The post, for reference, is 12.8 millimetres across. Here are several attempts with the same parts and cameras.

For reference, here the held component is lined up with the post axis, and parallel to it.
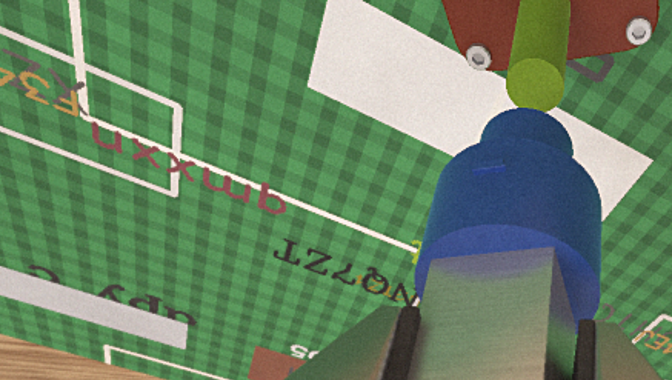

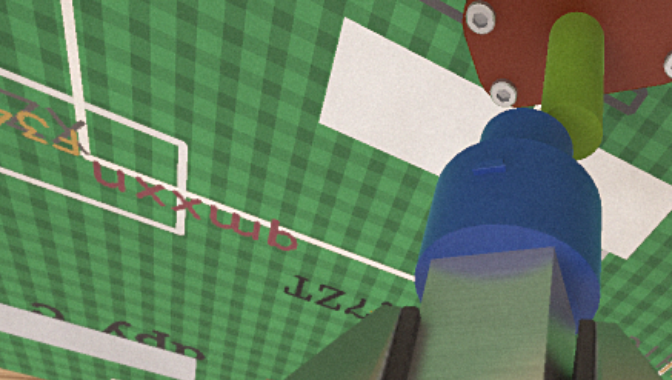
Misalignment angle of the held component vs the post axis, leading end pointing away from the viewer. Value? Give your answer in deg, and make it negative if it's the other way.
0
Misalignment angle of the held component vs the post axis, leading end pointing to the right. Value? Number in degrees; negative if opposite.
0
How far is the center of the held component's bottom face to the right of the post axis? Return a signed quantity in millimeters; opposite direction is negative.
-8.3
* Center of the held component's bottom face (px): (526, 149)
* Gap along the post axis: 2.9 mm

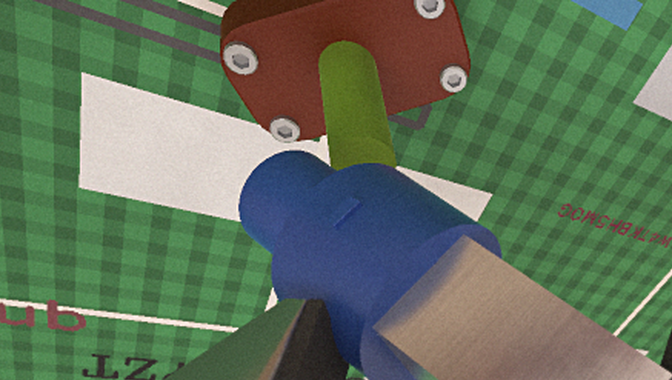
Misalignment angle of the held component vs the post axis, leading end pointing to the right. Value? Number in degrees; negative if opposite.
-34
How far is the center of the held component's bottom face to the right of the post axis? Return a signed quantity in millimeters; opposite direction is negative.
-14.4
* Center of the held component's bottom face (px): (287, 199)
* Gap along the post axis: 13.9 mm

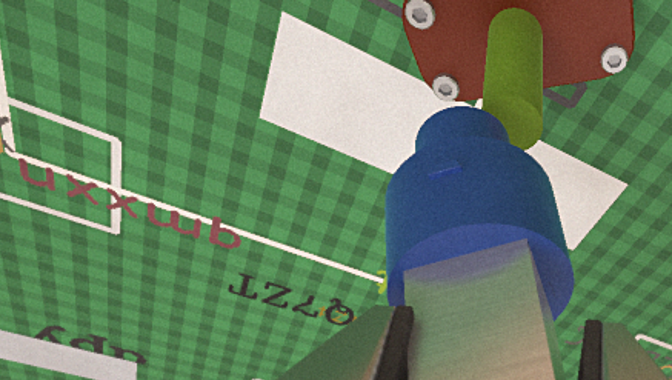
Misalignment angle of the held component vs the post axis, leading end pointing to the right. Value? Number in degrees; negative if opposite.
-9
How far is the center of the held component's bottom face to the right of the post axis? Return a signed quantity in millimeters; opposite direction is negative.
-9.3
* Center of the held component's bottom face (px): (463, 148)
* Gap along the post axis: 8.2 mm

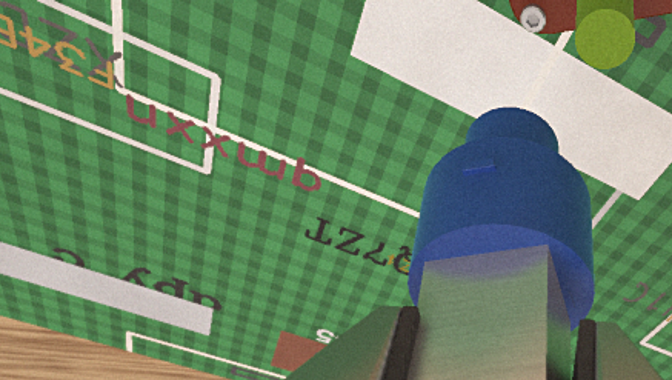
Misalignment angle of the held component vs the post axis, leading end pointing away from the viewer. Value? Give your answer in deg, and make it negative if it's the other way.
0
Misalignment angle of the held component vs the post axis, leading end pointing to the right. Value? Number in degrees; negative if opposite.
-2
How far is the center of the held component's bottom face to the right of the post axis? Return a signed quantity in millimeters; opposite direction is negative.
-17.5
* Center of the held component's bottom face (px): (512, 148)
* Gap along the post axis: 27.9 mm

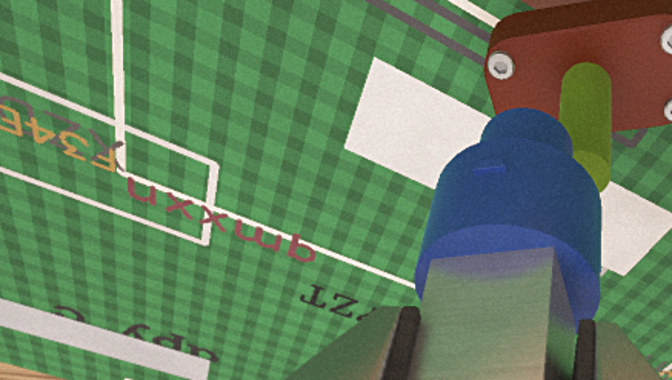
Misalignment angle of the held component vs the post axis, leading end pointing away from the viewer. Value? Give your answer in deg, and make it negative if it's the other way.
0
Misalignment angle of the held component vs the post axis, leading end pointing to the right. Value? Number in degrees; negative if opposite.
0
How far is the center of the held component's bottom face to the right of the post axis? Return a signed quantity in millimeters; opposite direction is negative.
-12.1
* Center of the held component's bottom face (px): (526, 149)
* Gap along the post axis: 9.6 mm

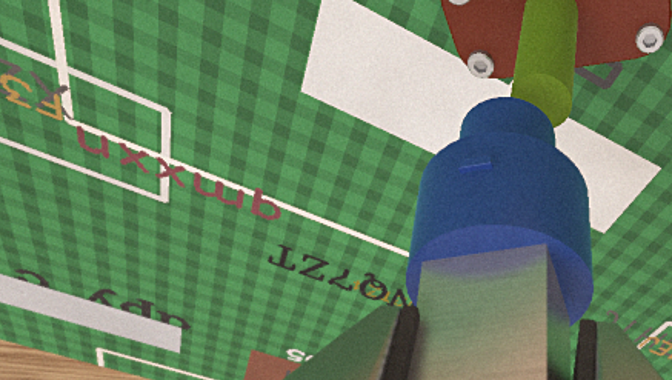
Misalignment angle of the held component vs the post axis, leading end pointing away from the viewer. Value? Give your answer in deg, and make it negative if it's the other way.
-1
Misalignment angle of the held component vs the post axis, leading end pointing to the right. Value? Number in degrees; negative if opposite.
-4
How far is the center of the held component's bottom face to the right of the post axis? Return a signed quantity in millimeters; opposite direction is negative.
-5.6
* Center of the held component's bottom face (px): (507, 138)
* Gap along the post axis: 12.3 mm

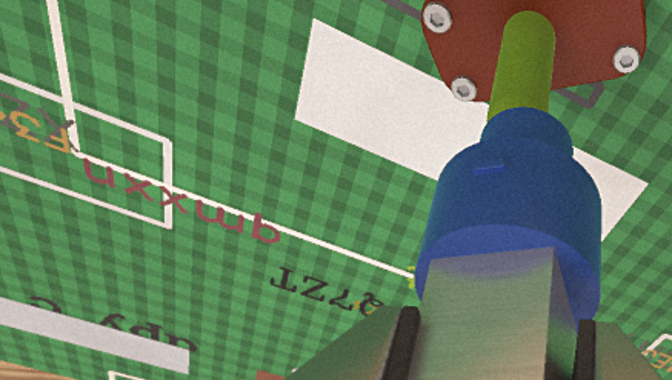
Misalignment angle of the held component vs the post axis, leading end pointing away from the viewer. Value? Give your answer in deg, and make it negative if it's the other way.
0
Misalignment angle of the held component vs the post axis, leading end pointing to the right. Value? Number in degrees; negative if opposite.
0
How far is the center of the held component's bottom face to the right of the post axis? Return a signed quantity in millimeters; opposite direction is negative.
2.7
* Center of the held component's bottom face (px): (526, 148)
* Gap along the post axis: 11.4 mm
